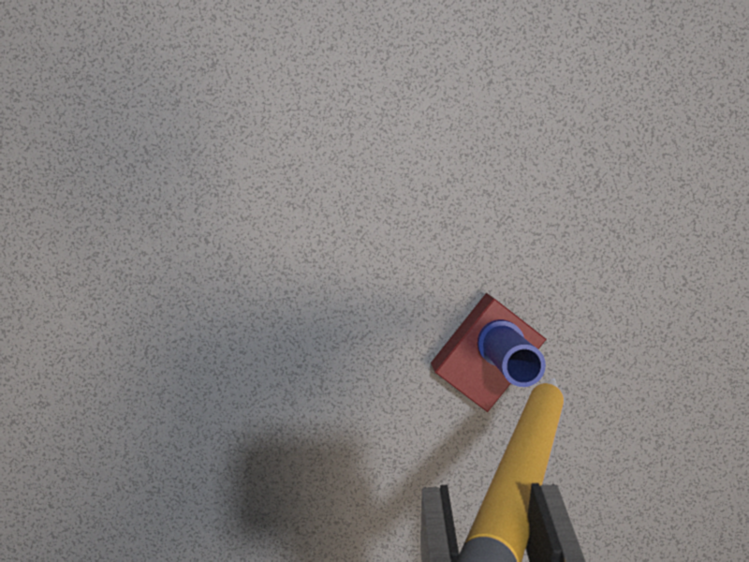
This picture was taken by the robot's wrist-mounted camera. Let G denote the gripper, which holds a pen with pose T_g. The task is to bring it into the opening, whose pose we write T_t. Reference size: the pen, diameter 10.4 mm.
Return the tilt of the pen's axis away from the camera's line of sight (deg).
15.4
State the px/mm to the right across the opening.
2.5
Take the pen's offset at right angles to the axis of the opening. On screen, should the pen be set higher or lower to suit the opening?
lower
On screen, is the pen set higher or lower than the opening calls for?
higher
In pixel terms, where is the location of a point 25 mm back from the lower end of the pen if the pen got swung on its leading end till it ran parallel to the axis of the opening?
[576, 400]
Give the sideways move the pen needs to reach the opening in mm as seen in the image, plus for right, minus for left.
-2 mm
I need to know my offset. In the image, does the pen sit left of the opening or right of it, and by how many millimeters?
Right of it, 2 mm
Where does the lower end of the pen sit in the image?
[553, 379]
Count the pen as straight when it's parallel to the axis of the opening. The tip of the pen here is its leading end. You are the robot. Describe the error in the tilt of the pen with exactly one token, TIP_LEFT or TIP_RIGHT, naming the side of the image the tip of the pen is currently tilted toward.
TIP_RIGHT
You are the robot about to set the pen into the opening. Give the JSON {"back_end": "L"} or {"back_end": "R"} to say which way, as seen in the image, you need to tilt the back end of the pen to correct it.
{"back_end": "R"}
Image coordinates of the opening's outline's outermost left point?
[506, 365]
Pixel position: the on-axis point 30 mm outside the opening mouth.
[544, 385]
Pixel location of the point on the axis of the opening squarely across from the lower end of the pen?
[547, 389]
